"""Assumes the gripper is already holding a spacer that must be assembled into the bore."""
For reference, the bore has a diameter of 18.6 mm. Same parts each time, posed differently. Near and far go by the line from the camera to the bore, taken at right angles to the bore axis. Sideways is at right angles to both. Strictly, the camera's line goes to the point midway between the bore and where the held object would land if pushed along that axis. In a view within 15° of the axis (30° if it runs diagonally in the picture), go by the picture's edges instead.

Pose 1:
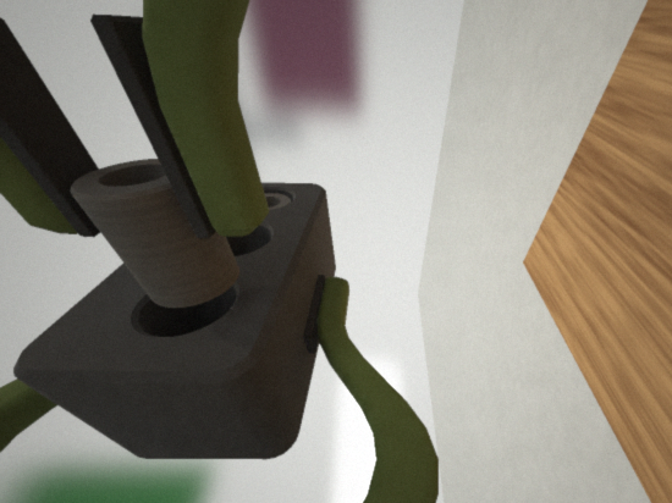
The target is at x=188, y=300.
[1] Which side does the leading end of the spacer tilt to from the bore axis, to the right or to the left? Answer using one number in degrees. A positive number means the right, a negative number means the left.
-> 1
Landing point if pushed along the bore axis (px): x=206, y=297

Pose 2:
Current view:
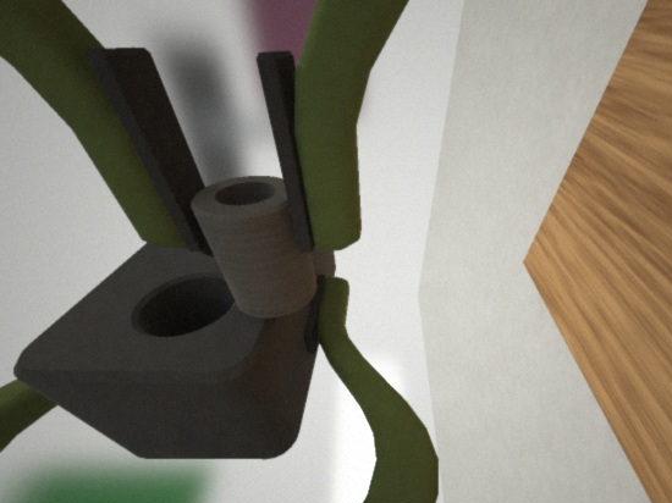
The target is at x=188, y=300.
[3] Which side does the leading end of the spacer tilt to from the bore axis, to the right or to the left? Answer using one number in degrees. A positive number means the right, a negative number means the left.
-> 0
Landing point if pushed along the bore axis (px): x=280, y=297

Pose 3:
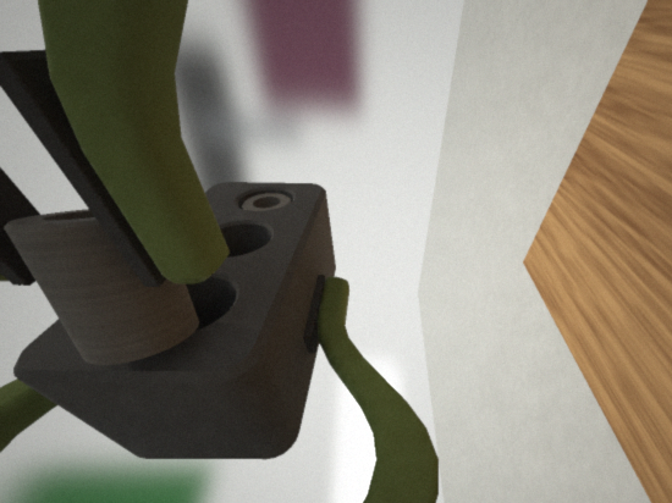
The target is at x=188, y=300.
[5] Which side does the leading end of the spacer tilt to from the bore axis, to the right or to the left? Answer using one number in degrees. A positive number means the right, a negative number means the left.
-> -10
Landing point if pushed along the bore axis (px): x=153, y=344

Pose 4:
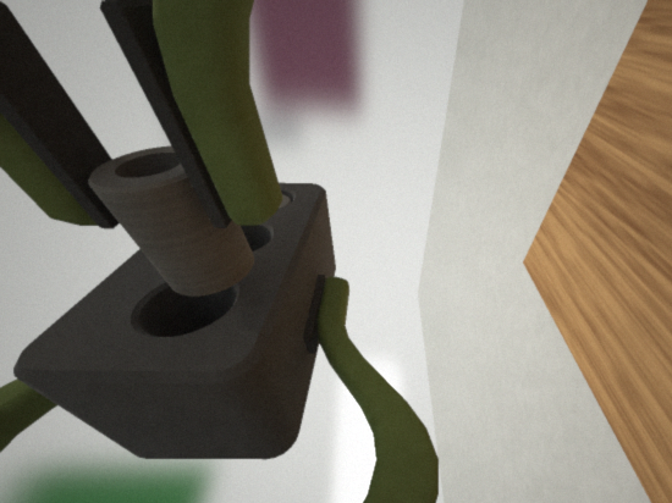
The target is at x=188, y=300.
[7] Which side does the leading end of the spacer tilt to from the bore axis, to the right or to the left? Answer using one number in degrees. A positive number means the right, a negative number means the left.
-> 4
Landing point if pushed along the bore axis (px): x=224, y=290

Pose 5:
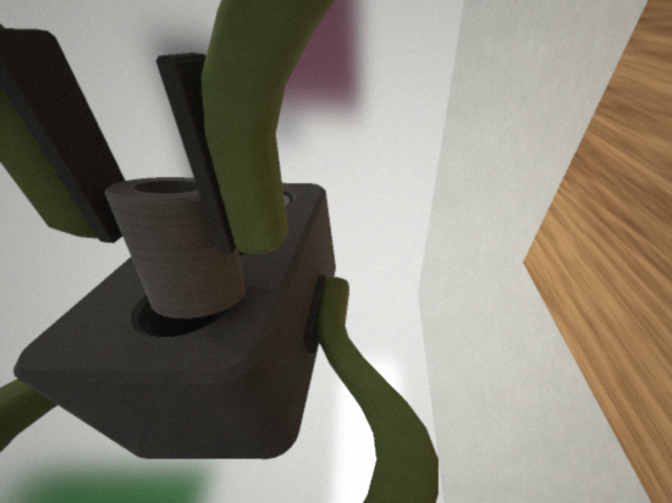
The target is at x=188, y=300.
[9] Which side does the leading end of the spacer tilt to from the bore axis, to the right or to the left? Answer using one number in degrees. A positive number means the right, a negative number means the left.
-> -10
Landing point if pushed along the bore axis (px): x=207, y=304

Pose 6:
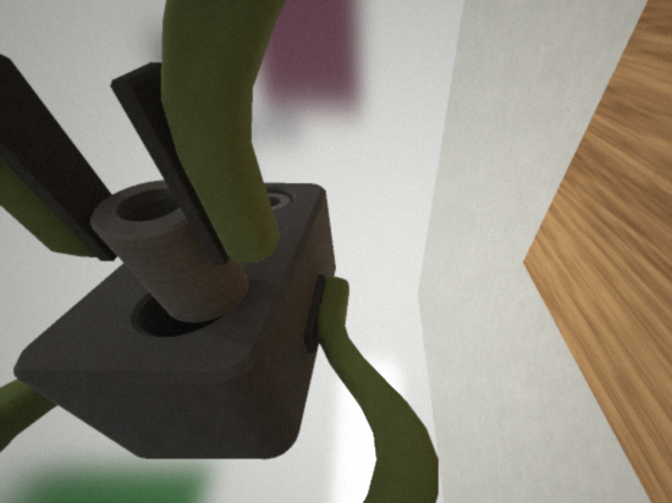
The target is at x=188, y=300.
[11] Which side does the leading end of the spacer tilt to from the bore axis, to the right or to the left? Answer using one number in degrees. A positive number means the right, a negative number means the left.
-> 4
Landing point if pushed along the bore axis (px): x=210, y=295

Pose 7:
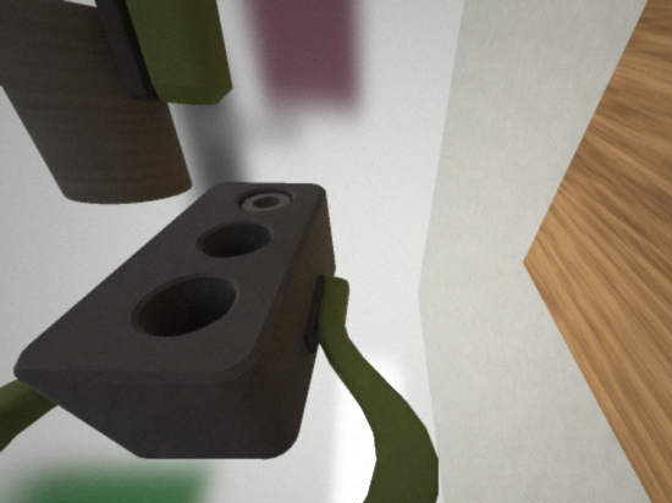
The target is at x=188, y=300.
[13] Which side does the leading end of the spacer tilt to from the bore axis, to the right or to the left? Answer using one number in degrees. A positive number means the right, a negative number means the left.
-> -7
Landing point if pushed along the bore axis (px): x=196, y=296

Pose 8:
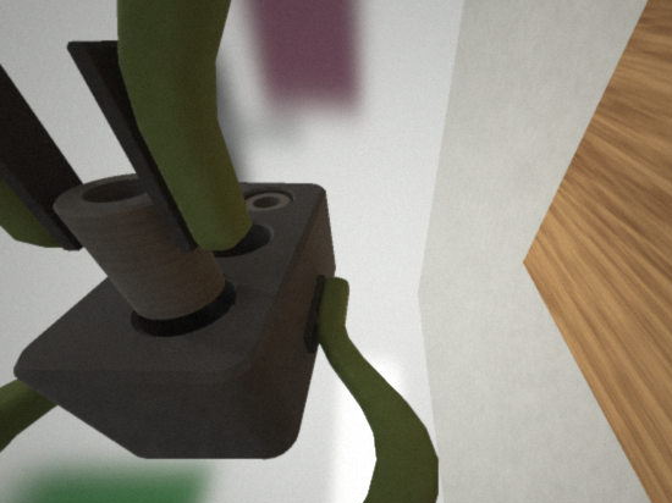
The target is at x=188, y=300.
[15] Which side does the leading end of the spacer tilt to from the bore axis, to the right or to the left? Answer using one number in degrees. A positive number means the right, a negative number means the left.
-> 0
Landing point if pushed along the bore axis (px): x=188, y=300
